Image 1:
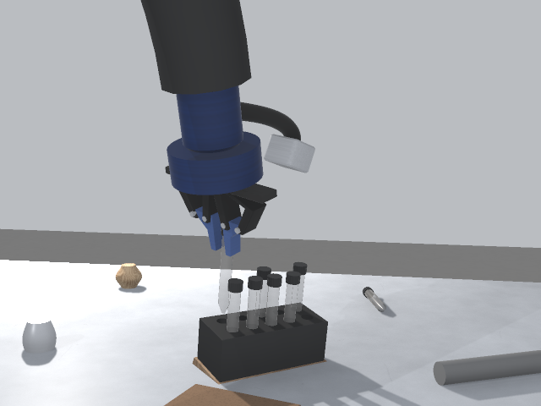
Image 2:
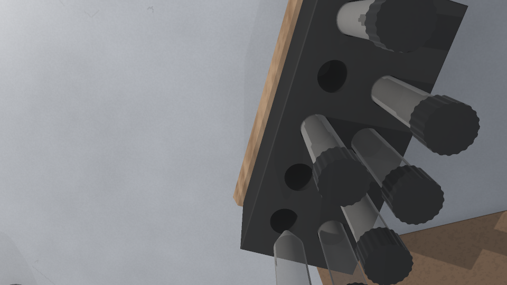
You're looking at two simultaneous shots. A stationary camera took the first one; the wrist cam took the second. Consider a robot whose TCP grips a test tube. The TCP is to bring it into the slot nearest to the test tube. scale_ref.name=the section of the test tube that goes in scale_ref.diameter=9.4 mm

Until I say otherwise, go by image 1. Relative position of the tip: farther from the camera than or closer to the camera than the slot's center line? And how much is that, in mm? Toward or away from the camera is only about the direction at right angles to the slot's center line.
0.3 mm closer
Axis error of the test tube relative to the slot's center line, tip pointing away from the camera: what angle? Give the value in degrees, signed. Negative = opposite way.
0
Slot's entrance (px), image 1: [222, 321]
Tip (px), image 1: [223, 313]
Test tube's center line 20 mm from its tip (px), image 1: [224, 289]
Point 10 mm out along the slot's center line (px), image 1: [223, 309]
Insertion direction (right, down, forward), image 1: [-0.08, 0.97, 0.25]
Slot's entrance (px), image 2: [284, 221]
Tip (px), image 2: [286, 233]
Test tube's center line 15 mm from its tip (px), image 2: [290, 261]
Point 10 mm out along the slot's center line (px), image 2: [286, 237]
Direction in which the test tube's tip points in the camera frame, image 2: [0.00, -0.32, 0.95]
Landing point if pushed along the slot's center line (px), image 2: [285, 222]
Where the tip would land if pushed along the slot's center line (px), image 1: [222, 321]
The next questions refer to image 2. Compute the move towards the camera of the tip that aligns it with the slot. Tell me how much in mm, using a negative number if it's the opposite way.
0.3
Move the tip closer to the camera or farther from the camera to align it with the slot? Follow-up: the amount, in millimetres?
0.3 mm closer
